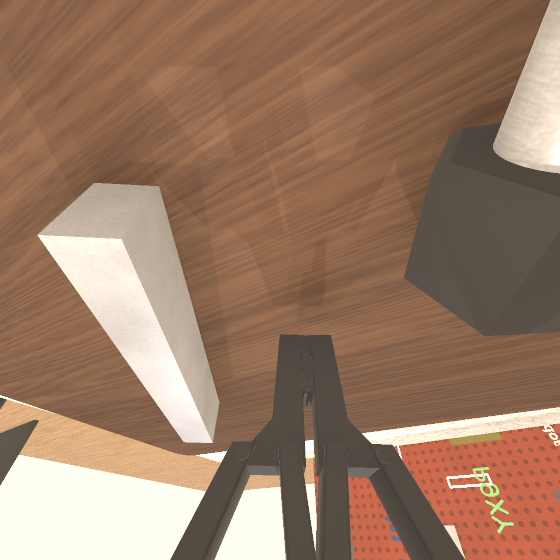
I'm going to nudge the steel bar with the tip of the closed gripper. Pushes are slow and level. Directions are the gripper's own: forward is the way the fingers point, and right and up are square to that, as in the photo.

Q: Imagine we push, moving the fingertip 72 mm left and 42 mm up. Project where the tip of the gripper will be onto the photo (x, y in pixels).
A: [104, 274]

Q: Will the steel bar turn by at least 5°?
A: Yes
